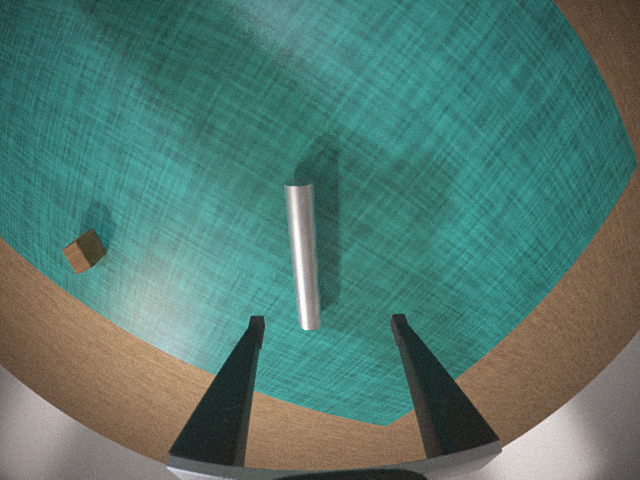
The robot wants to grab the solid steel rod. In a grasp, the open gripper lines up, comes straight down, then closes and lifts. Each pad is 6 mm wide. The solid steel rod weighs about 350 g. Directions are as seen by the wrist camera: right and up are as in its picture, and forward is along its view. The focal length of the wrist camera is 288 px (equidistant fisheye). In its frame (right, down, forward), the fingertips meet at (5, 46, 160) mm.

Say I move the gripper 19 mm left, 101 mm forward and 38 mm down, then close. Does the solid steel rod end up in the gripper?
No
